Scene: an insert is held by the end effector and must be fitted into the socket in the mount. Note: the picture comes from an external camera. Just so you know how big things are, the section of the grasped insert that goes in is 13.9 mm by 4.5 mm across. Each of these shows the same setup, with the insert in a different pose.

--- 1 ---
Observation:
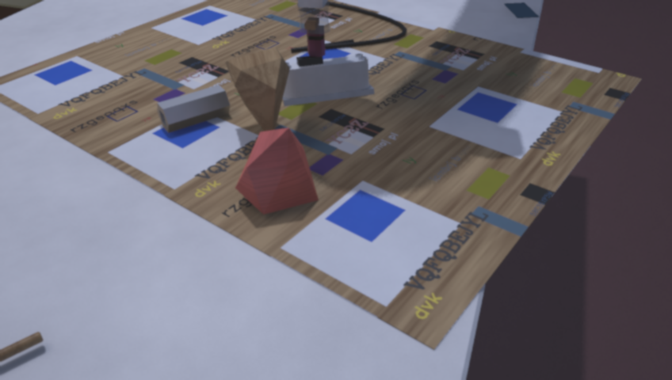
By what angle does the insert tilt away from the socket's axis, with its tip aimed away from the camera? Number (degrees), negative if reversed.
10

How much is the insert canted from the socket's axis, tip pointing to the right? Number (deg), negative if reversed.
-1

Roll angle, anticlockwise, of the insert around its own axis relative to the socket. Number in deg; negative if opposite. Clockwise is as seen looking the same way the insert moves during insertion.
-25

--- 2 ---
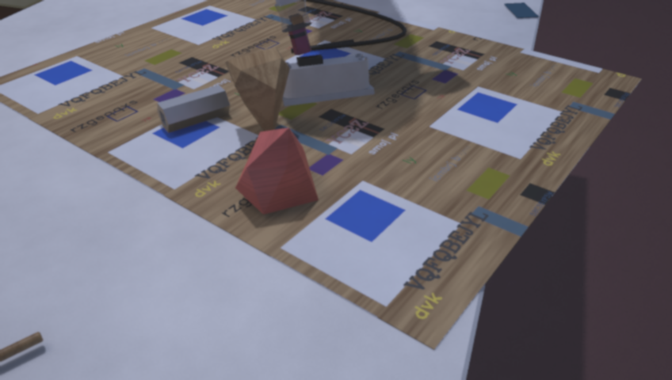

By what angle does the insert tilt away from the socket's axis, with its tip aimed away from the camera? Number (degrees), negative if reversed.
2

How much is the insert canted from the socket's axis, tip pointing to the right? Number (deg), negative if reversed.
9

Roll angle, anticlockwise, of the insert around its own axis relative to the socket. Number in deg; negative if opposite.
3

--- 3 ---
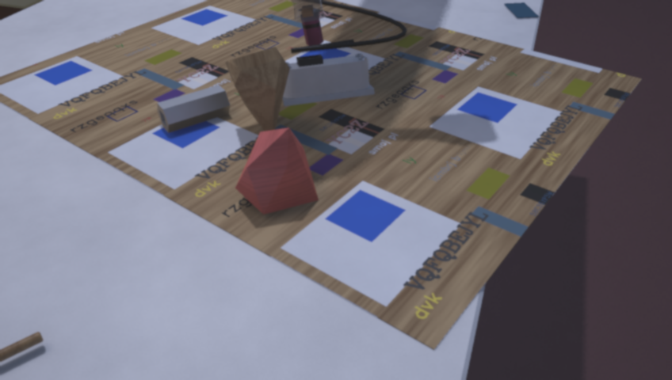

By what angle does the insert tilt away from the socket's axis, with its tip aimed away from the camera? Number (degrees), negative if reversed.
8

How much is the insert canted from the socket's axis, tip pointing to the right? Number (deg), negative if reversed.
6

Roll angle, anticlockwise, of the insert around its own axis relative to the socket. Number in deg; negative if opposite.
-14

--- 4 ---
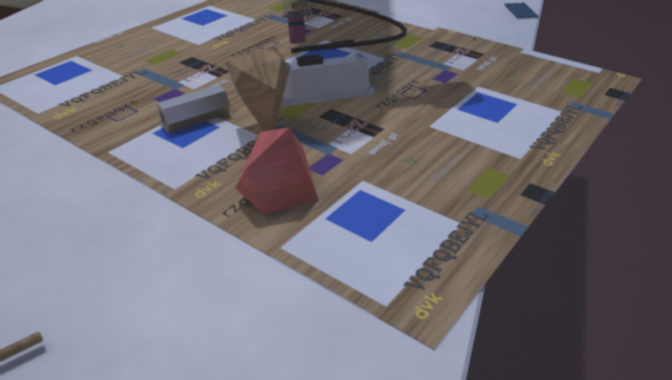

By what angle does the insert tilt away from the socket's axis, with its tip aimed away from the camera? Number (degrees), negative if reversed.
0

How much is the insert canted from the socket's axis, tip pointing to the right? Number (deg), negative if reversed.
-1

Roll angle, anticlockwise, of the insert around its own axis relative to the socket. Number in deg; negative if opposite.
17

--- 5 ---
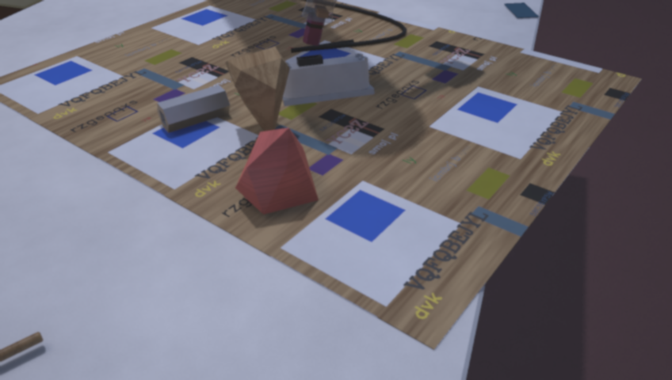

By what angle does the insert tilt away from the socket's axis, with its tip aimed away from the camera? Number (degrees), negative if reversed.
9

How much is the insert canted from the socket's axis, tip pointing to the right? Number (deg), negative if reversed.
-17

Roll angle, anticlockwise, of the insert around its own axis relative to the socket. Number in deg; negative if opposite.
1
